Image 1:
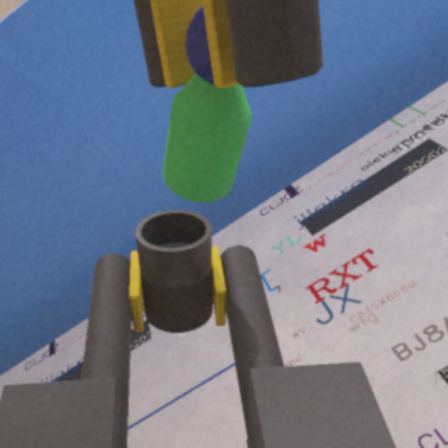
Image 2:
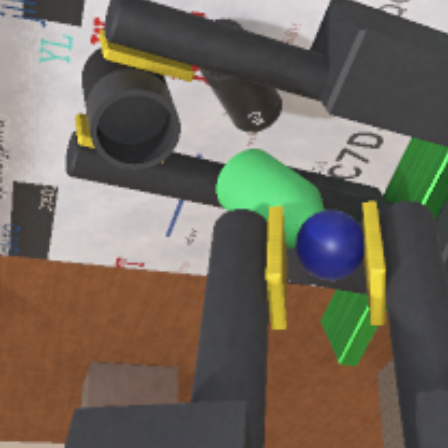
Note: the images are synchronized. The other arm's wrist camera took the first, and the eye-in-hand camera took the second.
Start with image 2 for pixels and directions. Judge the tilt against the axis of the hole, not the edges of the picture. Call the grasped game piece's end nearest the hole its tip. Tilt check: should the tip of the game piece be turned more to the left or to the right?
right
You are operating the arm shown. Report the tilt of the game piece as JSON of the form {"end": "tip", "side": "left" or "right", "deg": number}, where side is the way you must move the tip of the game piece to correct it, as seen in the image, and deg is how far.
{"end": "tip", "side": "right", "deg": 19}
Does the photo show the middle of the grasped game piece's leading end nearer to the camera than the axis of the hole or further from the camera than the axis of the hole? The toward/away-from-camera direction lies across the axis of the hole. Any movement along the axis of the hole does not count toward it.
further
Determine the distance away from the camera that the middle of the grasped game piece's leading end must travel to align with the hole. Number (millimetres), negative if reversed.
-5.3
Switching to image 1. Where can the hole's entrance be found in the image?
(173, 229)
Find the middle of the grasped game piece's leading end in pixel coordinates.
(197, 178)
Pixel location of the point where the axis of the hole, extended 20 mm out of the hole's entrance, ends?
(168, 144)
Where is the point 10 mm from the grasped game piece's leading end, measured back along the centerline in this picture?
(207, 133)
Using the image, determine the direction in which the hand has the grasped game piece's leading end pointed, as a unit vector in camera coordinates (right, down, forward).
[-0.13, 0.56, 0.82]
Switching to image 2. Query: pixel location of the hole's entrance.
(136, 130)
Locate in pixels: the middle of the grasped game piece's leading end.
(245, 180)
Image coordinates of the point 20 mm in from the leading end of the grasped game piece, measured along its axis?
(310, 229)
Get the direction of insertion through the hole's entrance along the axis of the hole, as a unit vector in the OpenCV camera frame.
[-0.29, -0.57, 0.77]
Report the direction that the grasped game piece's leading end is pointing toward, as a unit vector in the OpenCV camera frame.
[-0.59, -0.46, 0.67]
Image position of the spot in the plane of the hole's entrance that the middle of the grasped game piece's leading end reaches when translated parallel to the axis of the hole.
(223, 128)
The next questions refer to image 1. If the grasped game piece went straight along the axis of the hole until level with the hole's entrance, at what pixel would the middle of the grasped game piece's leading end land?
(200, 271)
